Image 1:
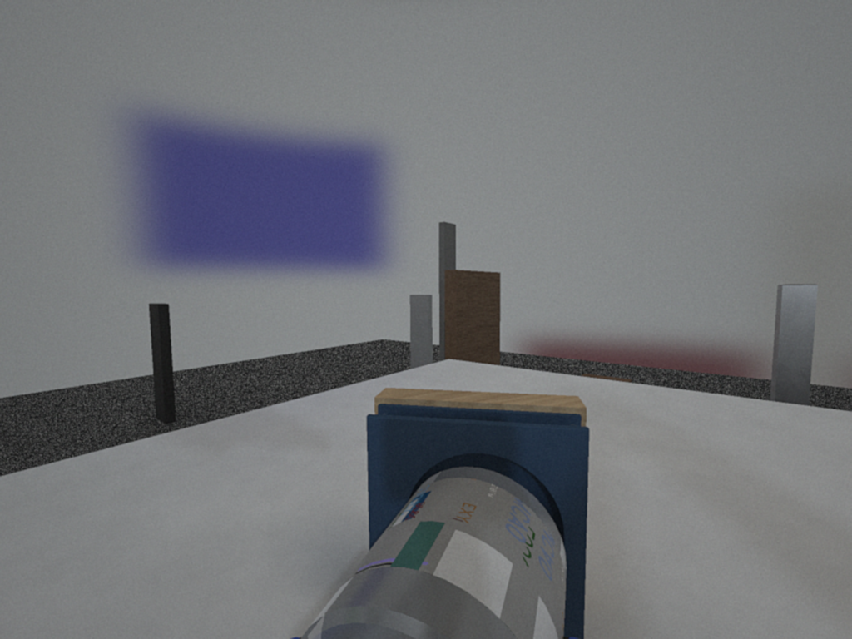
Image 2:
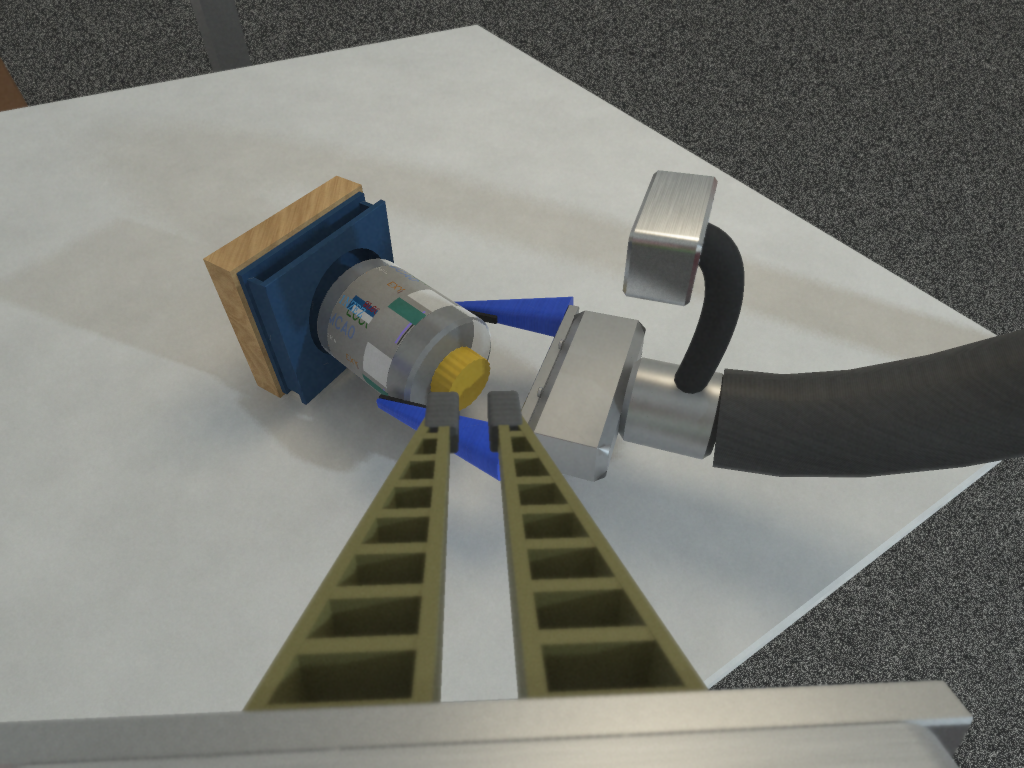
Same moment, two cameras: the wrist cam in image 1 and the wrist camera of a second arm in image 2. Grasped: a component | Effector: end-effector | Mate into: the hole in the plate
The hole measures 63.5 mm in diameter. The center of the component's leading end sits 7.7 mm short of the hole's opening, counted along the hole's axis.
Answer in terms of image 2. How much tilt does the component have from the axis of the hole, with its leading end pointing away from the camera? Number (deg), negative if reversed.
6

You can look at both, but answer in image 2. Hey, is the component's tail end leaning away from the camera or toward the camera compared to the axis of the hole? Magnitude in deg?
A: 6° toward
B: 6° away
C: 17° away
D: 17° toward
A

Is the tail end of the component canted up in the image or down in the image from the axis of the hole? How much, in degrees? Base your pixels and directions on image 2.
Down, 9°

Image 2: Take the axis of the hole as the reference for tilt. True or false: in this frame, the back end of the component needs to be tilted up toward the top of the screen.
True
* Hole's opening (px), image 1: [481, 529]
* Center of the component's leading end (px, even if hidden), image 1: [481, 542]
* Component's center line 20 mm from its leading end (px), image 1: [466, 580]
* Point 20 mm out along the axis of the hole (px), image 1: [479, 564]
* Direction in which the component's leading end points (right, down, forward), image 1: [0.37, -0.08, 0.92]
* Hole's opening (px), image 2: [350, 303]
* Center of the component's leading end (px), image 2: [361, 308]
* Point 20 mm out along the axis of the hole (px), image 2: [378, 316]
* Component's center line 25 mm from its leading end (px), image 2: [391, 329]
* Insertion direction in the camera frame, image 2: [-0.85, -0.40, 0.33]
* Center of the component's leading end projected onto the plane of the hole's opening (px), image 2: [351, 303]
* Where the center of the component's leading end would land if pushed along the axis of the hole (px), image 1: [482, 530]

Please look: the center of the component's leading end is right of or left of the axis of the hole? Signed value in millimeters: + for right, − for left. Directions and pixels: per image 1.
0.1
